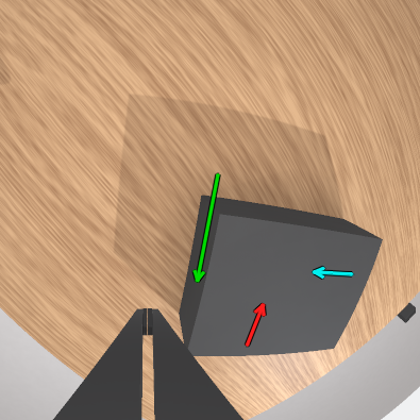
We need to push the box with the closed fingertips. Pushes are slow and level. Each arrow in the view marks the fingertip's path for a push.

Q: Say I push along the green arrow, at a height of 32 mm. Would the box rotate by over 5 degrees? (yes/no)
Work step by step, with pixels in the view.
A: The push goes from (217, 175) to (197, 280).
In the view, it goes mostly down.
The center of mass is at (280, 281).
The push's line passes left of the center of mass.
Pushing down, left of the center of mass, turns it counterclockwise.
Answer: yes
